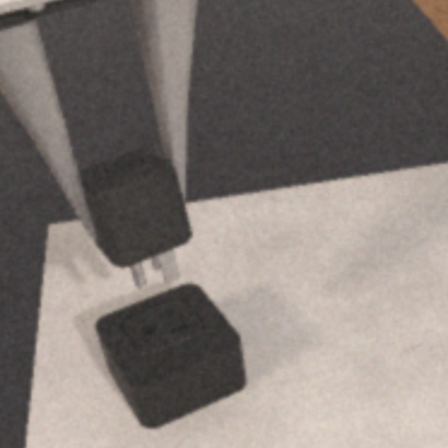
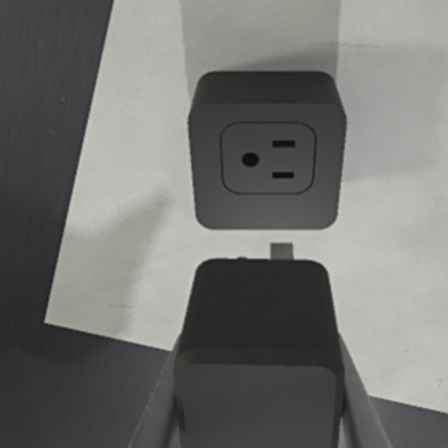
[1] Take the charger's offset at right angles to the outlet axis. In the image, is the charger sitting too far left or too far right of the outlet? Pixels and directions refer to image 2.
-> Left
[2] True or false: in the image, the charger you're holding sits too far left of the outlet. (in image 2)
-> True
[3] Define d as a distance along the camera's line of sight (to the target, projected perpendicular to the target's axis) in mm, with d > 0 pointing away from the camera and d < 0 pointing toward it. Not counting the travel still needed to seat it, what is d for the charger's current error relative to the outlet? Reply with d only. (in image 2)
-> 12.3
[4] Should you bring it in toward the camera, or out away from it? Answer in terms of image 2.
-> In toward the camera
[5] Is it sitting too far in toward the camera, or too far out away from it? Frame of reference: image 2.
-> Too far out away from it
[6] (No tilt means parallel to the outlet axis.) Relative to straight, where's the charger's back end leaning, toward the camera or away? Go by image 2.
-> It's leaning toward the camera.
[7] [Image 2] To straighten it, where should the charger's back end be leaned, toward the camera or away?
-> It should be leaned away from the camera.
